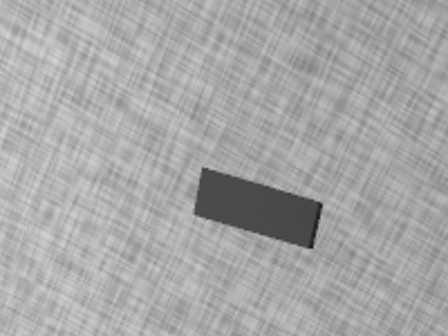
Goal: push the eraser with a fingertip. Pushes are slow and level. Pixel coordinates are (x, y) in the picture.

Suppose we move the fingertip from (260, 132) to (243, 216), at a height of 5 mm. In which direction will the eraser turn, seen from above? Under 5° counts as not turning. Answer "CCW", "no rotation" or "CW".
CCW
